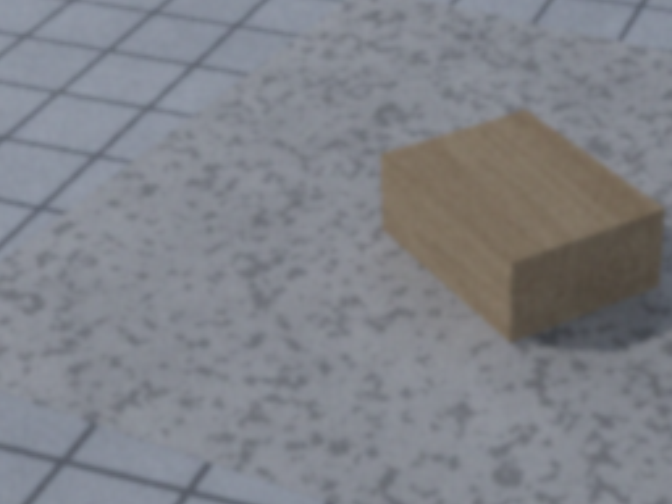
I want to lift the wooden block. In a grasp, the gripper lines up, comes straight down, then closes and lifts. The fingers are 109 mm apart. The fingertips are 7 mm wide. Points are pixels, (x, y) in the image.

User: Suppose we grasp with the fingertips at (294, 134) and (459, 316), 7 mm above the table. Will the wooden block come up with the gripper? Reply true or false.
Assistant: false
